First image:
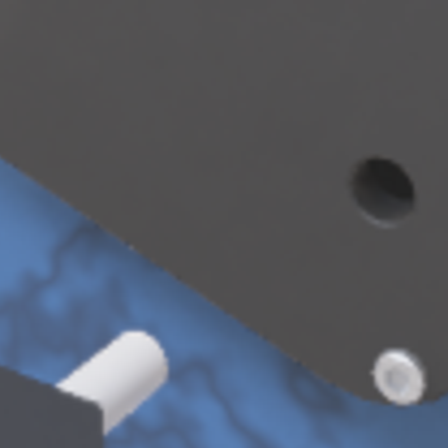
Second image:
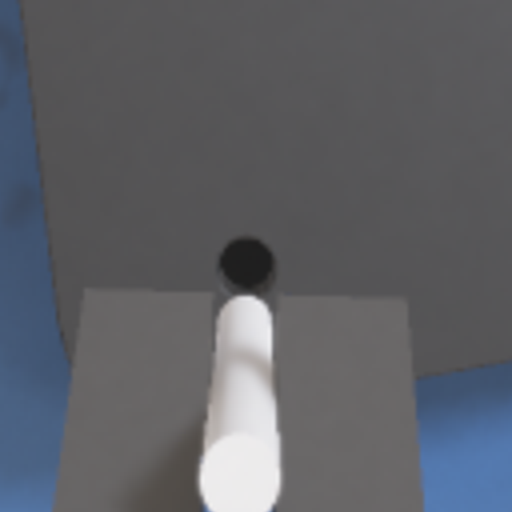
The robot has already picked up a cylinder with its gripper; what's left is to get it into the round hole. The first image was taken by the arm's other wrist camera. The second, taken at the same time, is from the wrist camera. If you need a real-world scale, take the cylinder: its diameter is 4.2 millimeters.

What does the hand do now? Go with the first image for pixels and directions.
Tilt the cylinder's rear end 3° right, pivoting on its tip. Shift the cylinder 3.6 mm right and 2.0 mm down in the image. Then slide it straight in.
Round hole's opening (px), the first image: (382,191)
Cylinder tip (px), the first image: (141,361)
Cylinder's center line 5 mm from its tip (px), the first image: (105,390)
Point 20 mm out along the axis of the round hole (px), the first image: (300,279)
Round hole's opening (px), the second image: (246,269)
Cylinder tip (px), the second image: (244,325)
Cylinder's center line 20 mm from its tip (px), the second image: (242,381)
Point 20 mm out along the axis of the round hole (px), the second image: (246,316)
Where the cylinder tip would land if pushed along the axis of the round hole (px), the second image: (245,226)
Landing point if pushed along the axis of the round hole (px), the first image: (343,161)
